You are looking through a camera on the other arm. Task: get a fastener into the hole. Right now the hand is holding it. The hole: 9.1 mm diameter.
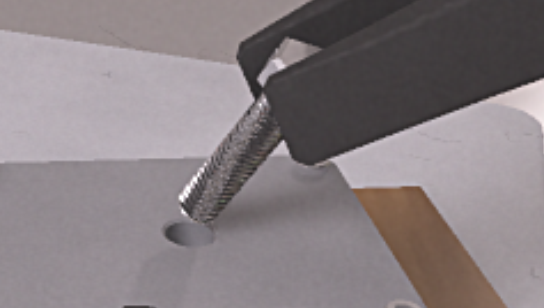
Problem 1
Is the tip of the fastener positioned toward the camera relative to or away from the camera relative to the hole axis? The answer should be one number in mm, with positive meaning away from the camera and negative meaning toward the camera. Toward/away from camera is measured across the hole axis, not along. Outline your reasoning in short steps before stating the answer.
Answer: Tip at (195, 207), hole at (190, 232)
Gap along the axis ≈ 4.9 mm
Pushed straight in, it lands at (193, 231)
Its miss has a component of 1.1 px away from the camera
Scale that way ≈ 2.83 px/mm
Offset = 1.1 / 2.83 = 0.4 mm
Answer: 0.4
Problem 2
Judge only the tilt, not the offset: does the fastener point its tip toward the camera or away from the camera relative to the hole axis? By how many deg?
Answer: 17 degrees away
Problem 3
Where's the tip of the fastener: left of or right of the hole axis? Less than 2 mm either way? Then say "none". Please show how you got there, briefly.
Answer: Tip at (195, 207), hole at (190, 232)
Gap along the axis ≈ 4.9 mm
Pushed straight in, it lands at (193, 231)
Its miss has a component of 3.1 px right
Scale that way ≈ 5.52 px/mm
Offset = 3.1 / 5.52 = 0.6 mm
Answer: none
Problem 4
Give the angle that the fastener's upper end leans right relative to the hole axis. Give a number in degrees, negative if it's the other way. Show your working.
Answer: Tip at (195, 207)
20 mm back along its center line: (251, 140)
If it were straight, that would be at (206, 108)
The difference has a component of 48.4 px right
At about 5.82 px/mm, that's 48.4 / 5.82 = 8.3 mm
Its upper end leans asin(8.3 / 20) = 25° that way, so its tip points left
Answer: 25
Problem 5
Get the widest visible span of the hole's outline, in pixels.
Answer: 50
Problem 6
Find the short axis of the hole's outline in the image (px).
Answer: 26
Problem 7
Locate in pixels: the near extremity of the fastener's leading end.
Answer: (191, 222)
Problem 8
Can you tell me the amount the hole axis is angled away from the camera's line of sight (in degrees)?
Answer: 59
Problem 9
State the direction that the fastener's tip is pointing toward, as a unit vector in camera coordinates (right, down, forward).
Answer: [-0.45, 0.59, 0.67]
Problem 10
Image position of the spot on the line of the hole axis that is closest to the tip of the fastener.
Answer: (192, 208)
